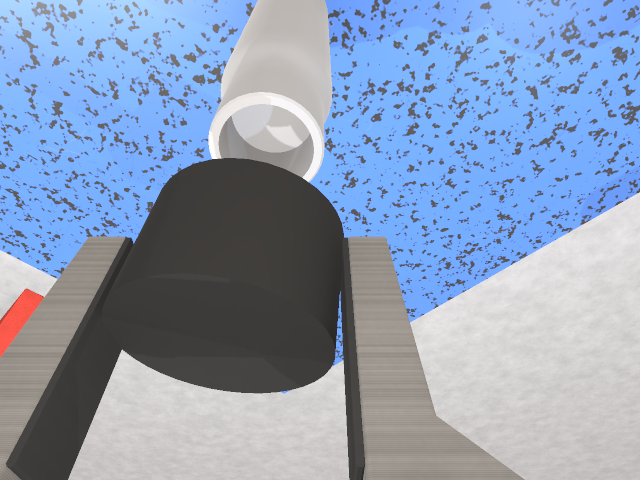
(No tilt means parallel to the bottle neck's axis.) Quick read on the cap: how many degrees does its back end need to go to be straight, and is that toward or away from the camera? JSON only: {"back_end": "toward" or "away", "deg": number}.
{"back_end": "toward", "deg": 9}

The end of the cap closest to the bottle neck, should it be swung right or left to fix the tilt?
It should be swung left.

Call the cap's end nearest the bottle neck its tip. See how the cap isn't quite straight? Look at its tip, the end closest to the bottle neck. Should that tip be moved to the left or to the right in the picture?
Left

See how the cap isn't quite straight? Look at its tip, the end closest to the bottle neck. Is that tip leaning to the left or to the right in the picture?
Right
